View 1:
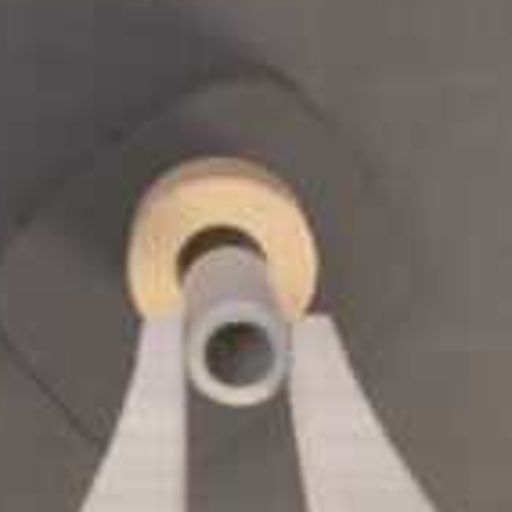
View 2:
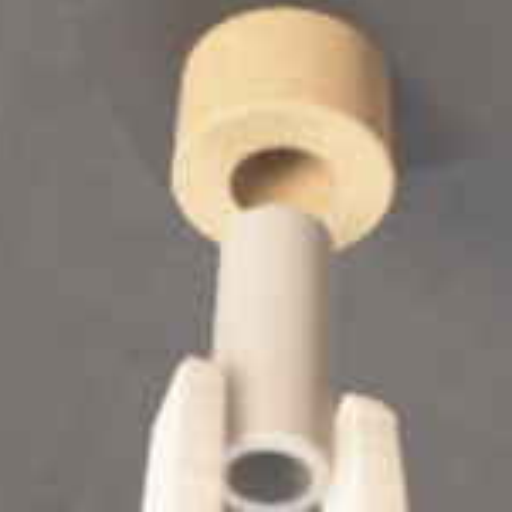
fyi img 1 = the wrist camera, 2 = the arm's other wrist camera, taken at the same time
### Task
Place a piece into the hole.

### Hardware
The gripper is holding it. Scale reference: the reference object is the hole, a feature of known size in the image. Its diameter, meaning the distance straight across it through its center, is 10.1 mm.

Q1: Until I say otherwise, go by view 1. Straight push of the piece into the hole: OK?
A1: Not yet. Move the piece 0.6 mm left and 0.7 mm toward the top of the picture. Then push it straight in.
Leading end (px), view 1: [229, 292]
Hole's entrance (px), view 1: [221, 269]
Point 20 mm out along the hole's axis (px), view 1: [226, 319]
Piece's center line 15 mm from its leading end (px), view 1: [235, 334]
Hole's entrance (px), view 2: [283, 186]
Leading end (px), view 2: [277, 245]
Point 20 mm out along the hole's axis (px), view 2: [278, 382]
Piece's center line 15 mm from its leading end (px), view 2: [271, 400]
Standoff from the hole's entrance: 7.3 mm
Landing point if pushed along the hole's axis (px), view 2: [279, 179]
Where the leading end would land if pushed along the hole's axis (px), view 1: [227, 275]
